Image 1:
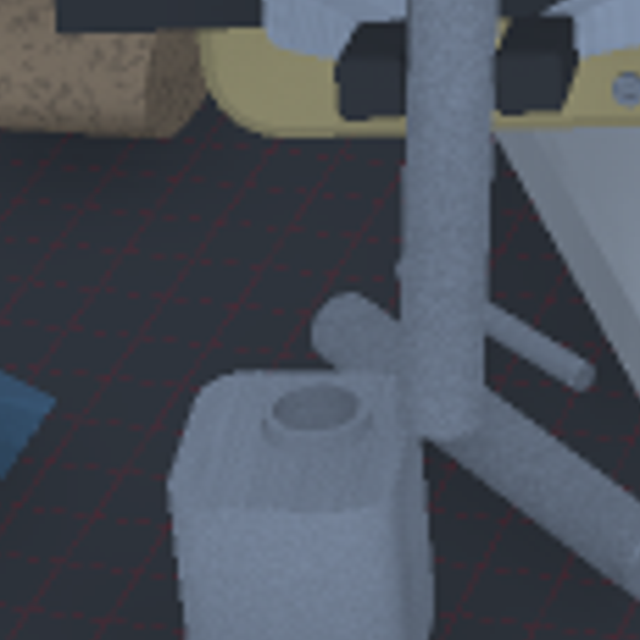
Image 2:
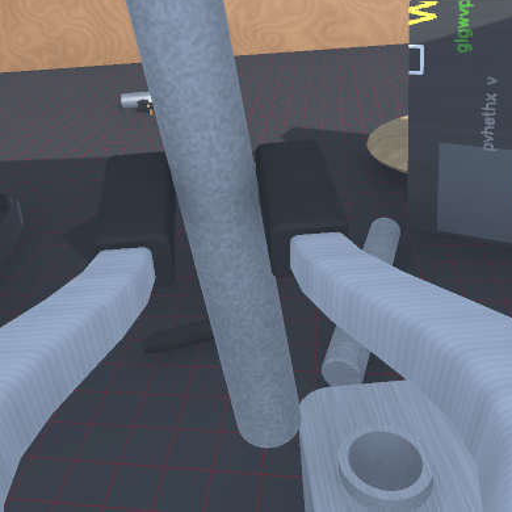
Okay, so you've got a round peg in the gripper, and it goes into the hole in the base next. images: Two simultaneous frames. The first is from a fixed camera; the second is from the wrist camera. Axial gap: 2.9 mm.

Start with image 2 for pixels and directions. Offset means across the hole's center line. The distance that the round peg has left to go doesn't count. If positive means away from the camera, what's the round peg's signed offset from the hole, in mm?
+5.1 mm
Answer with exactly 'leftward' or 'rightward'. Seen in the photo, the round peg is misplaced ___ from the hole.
leftward
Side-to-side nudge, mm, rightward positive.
19.6 mm
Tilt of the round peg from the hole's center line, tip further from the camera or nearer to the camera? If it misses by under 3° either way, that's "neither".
Further
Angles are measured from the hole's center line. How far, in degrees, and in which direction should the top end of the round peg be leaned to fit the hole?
4° to the right
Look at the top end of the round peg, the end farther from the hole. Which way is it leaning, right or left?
Left
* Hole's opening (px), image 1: (316, 407)
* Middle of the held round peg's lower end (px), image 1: (439, 422)
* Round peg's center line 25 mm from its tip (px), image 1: (445, 260)
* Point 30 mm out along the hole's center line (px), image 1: (297, 226)
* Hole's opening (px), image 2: (384, 459)
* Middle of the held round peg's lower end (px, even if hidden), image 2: (269, 421)
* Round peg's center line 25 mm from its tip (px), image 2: (246, 319)
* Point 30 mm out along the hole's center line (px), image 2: (383, 312)
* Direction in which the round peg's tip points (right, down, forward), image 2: [0.20, 0.87, 0.46]
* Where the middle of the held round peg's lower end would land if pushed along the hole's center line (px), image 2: (270, 433)
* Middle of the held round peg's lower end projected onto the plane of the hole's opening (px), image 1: (440, 440)
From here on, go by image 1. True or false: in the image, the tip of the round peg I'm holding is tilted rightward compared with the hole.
False
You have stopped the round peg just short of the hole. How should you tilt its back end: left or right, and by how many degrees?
Left, 6°
